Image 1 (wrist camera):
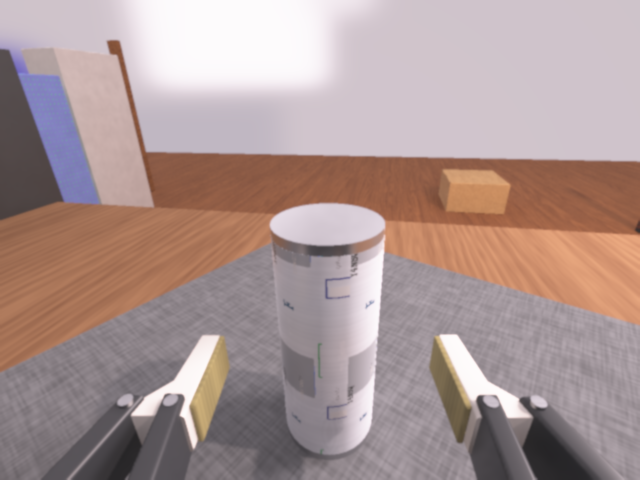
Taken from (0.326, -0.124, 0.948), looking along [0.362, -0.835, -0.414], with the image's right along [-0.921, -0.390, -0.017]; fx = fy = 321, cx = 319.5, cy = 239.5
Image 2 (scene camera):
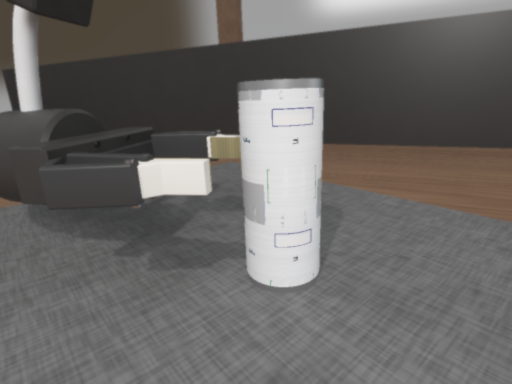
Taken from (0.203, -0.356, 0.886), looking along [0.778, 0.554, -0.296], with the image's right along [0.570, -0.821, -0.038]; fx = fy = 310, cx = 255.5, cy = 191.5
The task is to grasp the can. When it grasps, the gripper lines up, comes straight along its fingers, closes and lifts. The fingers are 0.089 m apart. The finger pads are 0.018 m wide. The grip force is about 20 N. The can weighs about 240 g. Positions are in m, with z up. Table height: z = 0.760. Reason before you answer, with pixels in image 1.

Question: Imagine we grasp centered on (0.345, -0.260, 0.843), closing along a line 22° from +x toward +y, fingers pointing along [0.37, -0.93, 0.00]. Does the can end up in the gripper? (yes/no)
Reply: Open fingertips: (307, 317) and (481, 317)
Their height above the table: 0.083 m
Way in: a finger hits the can at (304, 356).
Answer: no
